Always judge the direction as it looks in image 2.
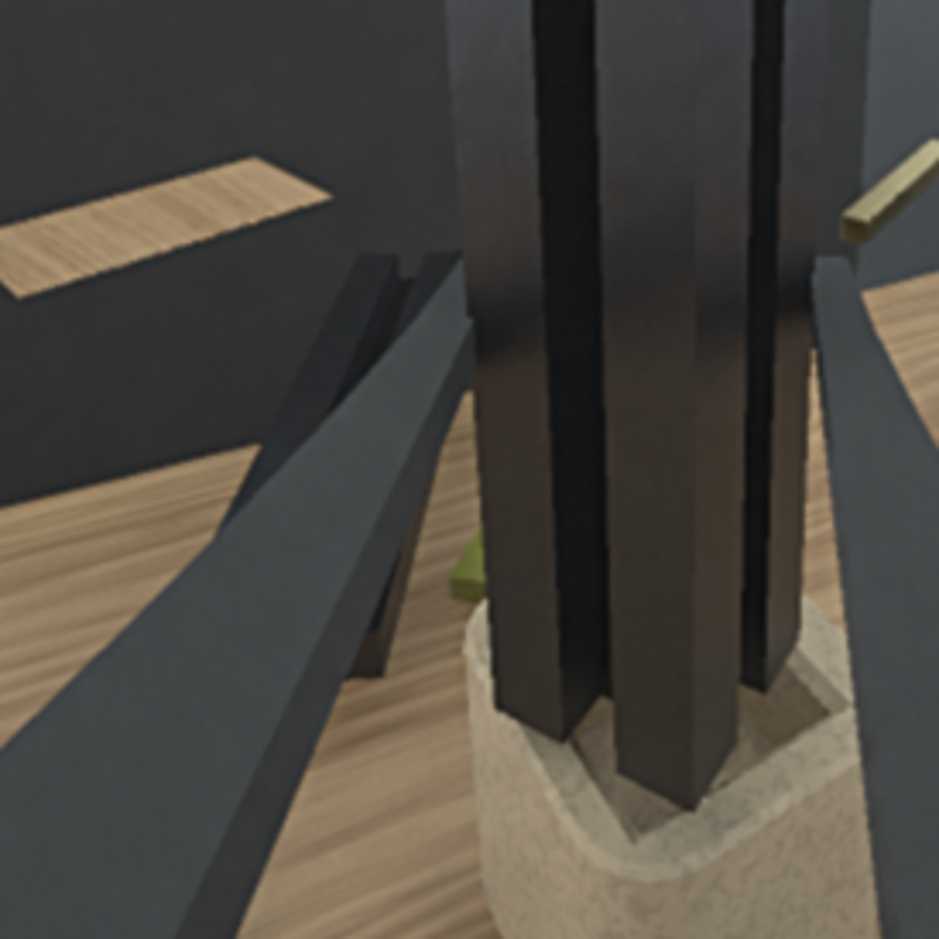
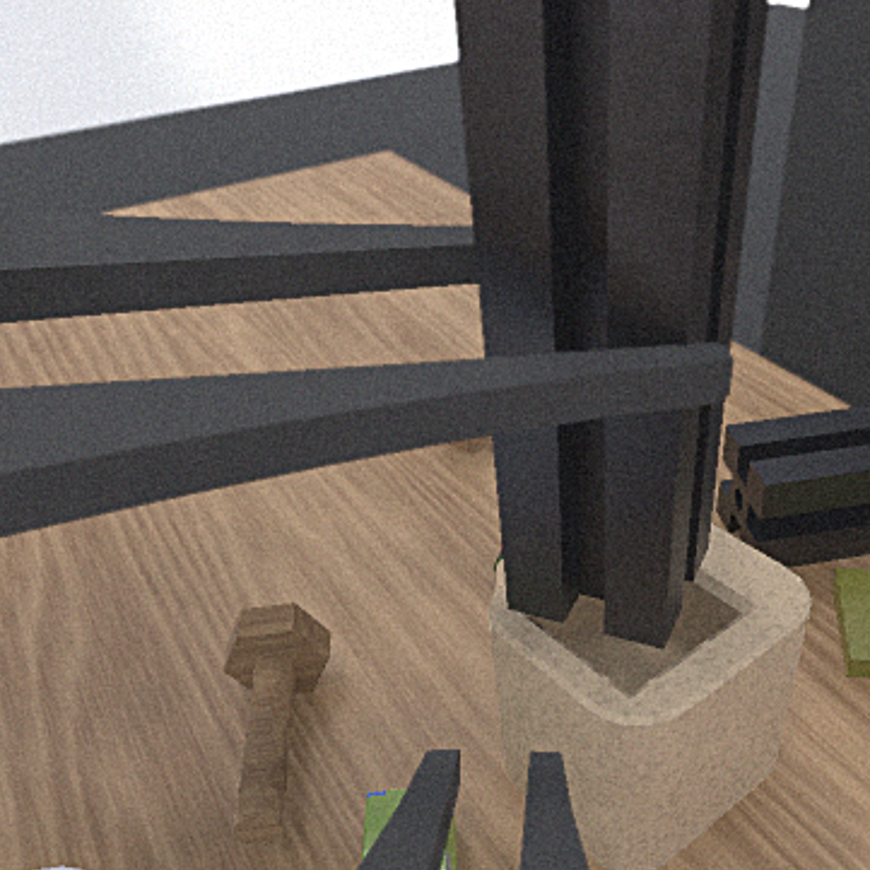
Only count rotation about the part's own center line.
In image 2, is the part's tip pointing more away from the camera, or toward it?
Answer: away
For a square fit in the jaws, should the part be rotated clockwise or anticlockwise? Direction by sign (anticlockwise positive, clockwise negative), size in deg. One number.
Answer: 27.5
